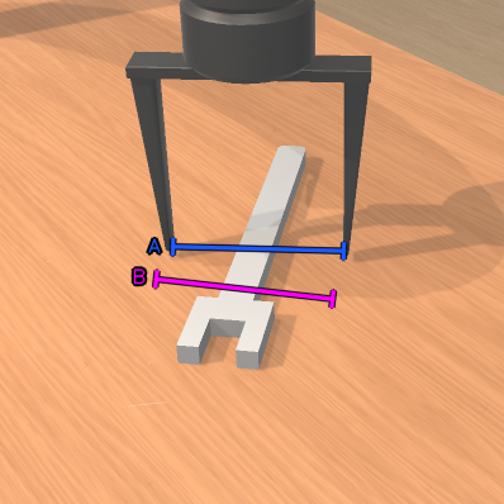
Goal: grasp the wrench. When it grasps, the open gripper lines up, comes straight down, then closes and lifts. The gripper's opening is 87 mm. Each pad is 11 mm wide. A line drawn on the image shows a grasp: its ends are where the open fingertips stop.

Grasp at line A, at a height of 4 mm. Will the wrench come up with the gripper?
Yes.
